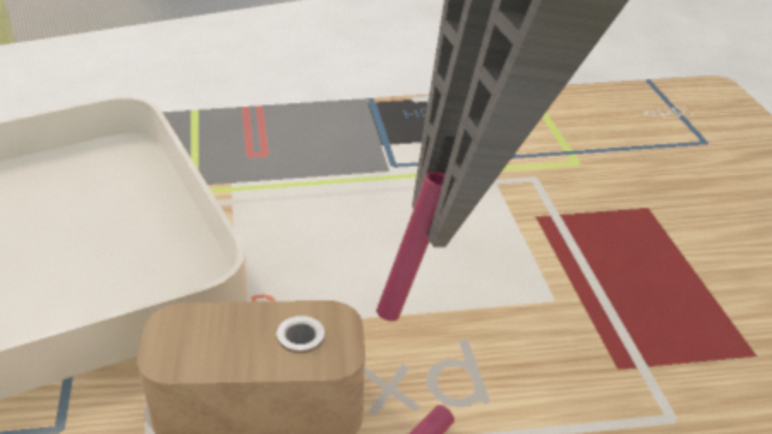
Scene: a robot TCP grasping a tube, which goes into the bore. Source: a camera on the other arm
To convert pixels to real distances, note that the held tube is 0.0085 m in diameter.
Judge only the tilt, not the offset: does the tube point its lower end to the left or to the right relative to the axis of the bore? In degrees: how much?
14 degrees left
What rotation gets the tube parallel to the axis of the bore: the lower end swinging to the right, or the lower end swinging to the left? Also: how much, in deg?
14 degrees right
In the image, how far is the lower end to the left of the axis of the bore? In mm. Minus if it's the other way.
-29.3
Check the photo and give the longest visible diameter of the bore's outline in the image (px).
30
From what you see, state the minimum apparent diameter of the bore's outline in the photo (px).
21
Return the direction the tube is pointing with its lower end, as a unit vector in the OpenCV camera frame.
[-0.23, 0.76, 0.60]
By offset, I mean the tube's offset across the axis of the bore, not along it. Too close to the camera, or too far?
Too far.
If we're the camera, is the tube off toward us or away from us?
away from us
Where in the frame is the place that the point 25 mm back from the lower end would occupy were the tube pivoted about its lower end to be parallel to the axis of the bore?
(391, 256)
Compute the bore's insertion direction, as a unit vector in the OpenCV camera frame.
[0.01, 0.76, 0.65]
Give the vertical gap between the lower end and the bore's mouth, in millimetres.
1.1
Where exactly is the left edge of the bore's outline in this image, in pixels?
(285, 332)
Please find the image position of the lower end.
(387, 313)
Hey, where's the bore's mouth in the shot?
(300, 332)
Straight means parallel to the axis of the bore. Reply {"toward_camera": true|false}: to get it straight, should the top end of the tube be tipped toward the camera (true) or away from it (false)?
{"toward_camera": true}
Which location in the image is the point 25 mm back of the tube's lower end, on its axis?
(409, 255)
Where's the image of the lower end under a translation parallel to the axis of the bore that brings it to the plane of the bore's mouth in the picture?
(387, 315)
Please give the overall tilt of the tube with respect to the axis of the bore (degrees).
14
